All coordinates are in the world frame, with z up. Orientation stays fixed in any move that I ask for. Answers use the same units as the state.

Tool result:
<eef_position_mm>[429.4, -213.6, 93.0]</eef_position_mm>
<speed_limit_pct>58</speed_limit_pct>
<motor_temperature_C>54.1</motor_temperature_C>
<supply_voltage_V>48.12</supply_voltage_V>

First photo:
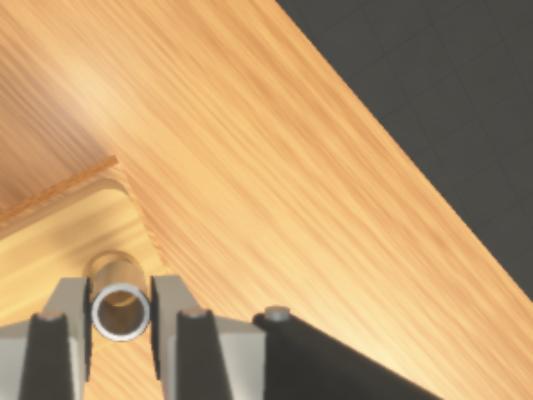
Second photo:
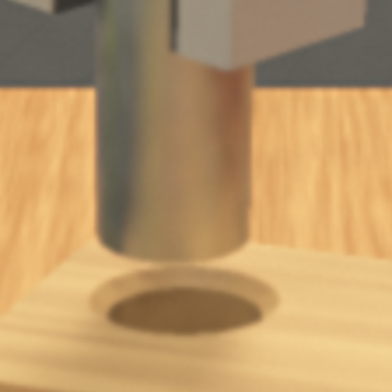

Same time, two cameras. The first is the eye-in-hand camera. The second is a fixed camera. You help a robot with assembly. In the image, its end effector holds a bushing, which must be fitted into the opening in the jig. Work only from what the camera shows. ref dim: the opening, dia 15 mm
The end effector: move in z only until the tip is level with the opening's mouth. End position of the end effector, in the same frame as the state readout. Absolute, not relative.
[429.4, -213.6, 86.7]
